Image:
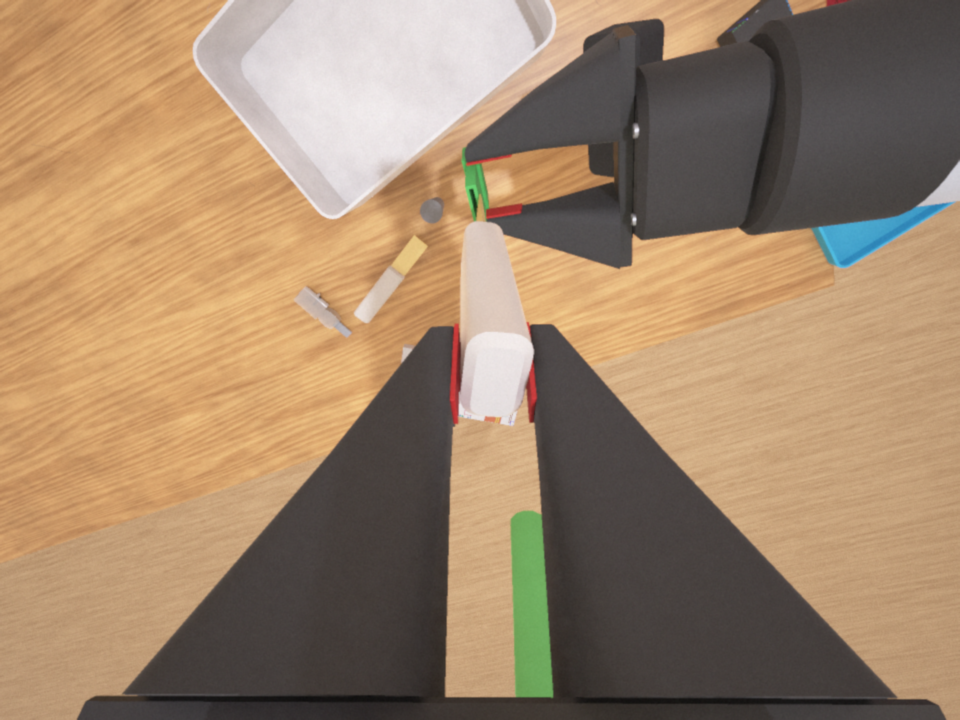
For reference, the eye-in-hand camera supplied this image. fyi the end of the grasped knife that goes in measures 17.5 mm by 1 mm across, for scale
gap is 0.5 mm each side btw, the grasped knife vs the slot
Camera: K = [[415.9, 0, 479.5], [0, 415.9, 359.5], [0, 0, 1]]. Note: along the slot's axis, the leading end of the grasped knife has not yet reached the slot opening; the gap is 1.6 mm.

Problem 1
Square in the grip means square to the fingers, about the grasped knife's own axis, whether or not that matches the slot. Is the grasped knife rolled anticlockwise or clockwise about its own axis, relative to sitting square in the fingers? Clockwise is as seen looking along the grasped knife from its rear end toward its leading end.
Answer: clockwise
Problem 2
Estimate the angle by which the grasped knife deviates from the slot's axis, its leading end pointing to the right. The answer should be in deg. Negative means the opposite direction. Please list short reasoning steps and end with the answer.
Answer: Leading end at [477, 215]
50 mm back along its center line: [482, 259]
If it were straight, that would be at [478, 282]
The difference has a component of 3.8 px to the right
At about 3.1 px/mm, that's 3.8 / 3.1 = 1.2 mm
Its rear end leans asin(1.2 / 50) = 1° that way, so its leading end points to the left
Final answer: -1
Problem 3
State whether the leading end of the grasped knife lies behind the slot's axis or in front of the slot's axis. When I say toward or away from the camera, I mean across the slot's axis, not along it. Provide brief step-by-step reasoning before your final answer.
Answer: Leading end at [477, 215], slot at [476, 210]
Gap along the axis ≈ 1.6 mm
Pushed straight in, it lands at [477, 214]
Its miss has a component of 3.9 px away from the viewer
Scale that way ≈ 2.33 px/mm
Offset = 3.9 / 2.33 = 1.7 mm
Final answer: behind
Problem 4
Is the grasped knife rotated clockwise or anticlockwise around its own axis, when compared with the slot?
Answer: clockwise
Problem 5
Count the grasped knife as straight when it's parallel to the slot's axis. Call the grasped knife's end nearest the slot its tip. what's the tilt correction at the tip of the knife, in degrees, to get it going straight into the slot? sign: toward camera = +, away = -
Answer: +9°
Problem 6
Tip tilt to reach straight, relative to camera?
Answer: 9° toward the camera.
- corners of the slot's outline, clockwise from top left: [468, 189], [473, 188], [483, 230], [479, 231]
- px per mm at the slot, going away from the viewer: 2.3
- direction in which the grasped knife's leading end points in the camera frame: [-0.04, -0.56, 0.83]
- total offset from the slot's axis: 1.7 mm
